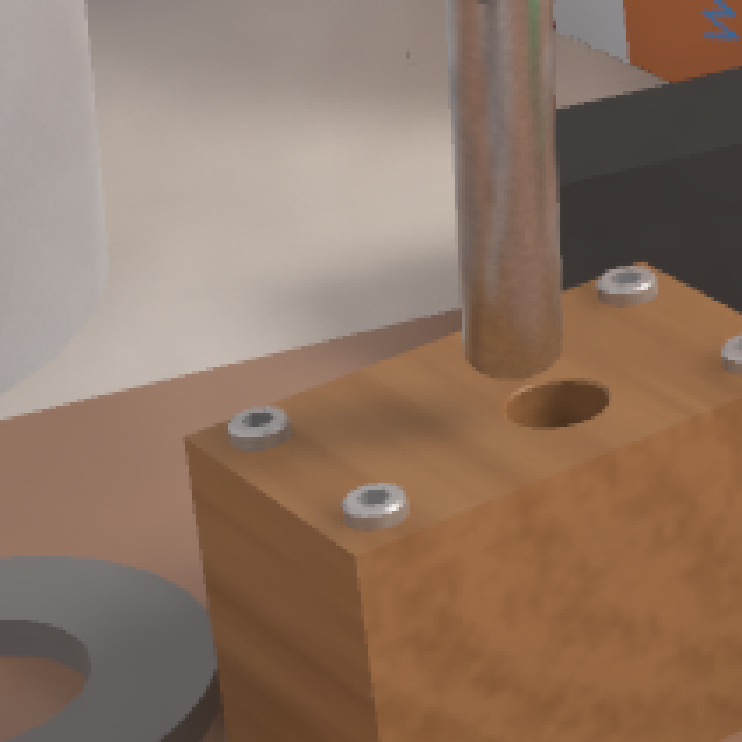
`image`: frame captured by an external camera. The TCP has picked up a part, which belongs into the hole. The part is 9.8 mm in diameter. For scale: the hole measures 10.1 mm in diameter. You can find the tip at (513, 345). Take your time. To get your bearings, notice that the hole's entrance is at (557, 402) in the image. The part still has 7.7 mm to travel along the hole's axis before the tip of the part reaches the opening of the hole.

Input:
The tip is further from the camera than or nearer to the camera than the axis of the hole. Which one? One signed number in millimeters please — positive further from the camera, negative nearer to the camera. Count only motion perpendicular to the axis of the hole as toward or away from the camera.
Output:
-2
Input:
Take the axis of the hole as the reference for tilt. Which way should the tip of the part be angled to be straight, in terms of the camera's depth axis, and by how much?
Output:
Toward the camera, 18°
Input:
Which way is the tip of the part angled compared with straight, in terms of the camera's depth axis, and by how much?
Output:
Away from the camera, 18°
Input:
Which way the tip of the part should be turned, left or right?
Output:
It should be turned to the right.
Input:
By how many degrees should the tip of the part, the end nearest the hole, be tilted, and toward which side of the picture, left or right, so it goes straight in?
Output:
3° to the right
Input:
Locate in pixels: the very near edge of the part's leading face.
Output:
(516, 380)
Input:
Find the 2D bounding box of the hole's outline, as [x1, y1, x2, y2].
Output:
[506, 379, 608, 426]
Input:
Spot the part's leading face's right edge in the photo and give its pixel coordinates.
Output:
(563, 340)
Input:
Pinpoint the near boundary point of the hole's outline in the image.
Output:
(560, 426)
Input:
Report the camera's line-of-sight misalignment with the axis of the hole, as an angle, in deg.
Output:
63°
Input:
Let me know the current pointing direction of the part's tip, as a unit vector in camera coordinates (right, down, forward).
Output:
[-0.02, 0.81, 0.59]
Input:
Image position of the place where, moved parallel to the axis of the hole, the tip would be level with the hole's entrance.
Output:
(521, 415)
